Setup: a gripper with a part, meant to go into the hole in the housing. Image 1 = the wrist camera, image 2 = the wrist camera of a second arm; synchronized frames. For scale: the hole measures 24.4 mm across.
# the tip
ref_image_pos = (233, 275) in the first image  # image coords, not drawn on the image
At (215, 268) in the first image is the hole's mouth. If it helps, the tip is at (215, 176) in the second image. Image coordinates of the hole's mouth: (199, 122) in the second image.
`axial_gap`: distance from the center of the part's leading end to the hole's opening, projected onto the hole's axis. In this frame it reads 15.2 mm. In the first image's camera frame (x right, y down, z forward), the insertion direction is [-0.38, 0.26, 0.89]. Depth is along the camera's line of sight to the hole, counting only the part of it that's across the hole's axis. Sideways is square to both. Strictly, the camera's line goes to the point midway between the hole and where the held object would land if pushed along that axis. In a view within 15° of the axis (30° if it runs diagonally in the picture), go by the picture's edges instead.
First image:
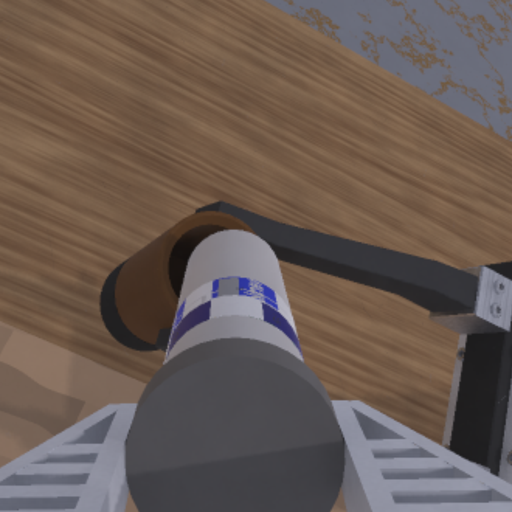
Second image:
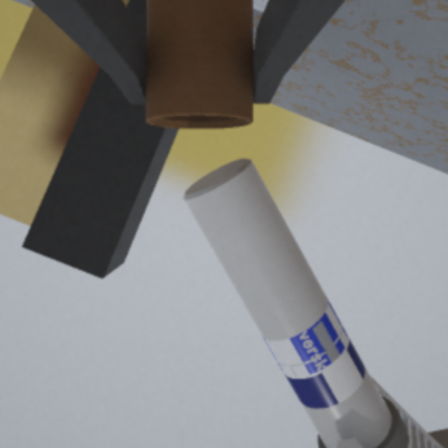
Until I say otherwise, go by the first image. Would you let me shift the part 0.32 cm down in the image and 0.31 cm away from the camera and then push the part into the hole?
No. That move goes the wrong way. Tilt the part's tail end 11.8 degrees up in the image and 29.7 degrees away from the camera, pivoting on its tip. Move the part 0.32 cm up in the image and 0.31 cm away from the camera. Then slide it straight in.
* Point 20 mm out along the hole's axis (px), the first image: (245, 254)
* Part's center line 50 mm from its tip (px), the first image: (233, 340)
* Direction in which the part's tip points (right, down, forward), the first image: [-0.02, -0.13, 0.99]
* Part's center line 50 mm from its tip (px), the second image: (296, 320)
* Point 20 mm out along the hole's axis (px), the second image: (199, 192)
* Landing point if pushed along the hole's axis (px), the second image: (215, 122)
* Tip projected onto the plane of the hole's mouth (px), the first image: (211, 285)
